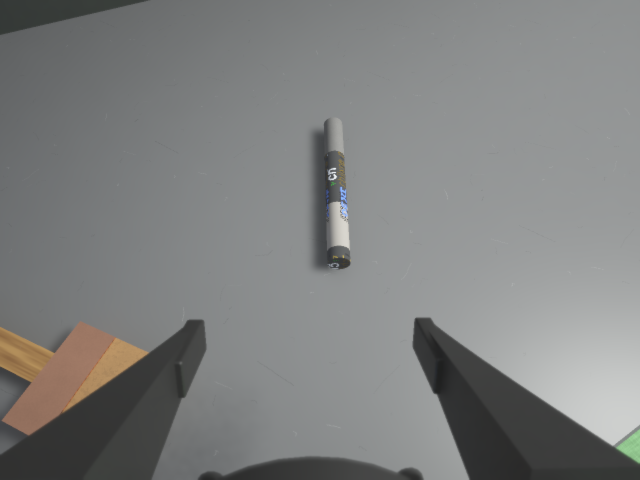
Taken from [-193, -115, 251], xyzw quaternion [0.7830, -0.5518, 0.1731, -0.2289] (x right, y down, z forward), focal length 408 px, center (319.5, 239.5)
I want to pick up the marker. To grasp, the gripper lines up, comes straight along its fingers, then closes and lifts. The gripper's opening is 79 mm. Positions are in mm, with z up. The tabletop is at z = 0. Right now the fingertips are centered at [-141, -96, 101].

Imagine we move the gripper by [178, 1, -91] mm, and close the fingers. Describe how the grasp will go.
A finger hits the marker on the way in.

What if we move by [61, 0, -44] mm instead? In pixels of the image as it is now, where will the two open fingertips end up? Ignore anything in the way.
[276, 262] and [419, 262]

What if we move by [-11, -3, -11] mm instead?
[205, 373] and [409, 370]

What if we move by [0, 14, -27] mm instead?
[190, 346] and [369, 344]

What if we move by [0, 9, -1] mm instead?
[186, 328] and [390, 326]

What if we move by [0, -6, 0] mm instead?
[219, 339] and [427, 337]

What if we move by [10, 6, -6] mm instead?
[207, 311] and [401, 310]

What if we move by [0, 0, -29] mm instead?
[219, 358] and [399, 355]

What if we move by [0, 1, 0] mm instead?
[203, 334] and [410, 331]
